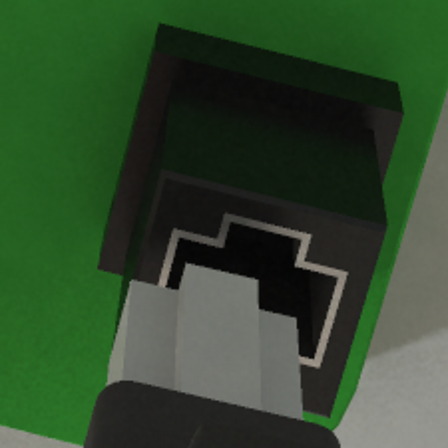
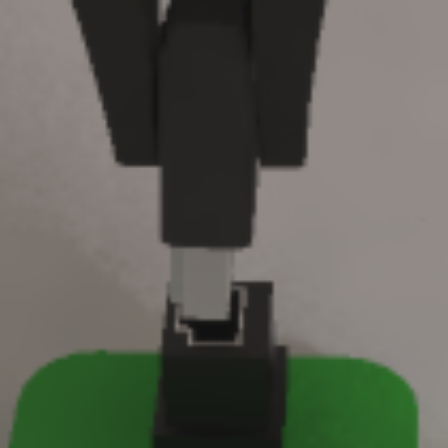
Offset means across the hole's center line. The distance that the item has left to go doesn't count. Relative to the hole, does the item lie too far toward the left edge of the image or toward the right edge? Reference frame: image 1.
It lies too far toward the left edge.
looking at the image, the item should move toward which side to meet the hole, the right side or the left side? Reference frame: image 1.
the right side
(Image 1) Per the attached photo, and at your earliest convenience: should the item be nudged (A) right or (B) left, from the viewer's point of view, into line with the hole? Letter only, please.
A
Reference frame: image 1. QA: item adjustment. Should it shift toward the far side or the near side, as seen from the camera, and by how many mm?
Far side, 1 mm
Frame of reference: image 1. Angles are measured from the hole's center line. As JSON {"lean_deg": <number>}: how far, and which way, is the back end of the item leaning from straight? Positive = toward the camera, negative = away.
{"lean_deg": -3}
